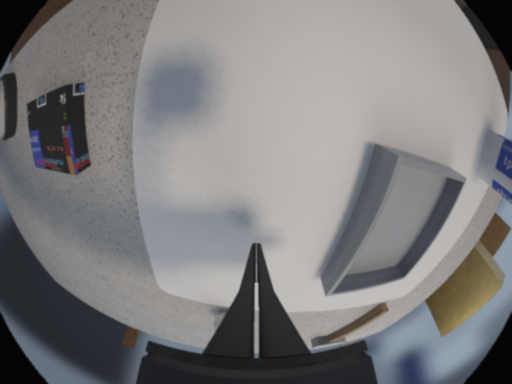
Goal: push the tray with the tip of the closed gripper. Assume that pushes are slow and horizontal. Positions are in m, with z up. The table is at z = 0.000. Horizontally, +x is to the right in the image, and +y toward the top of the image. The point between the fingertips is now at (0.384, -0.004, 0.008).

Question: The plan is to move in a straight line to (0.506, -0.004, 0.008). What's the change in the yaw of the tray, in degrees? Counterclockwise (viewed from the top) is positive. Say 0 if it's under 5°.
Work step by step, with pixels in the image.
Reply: The push goes from (256, 244) to (403, 232).
In the image, it goes mostly right.
The center of mass is at (397, 231).
The push's line passes through the center of mass.
Pushing right, through the center of mass, slides it with almost no turn.
Answer: 0
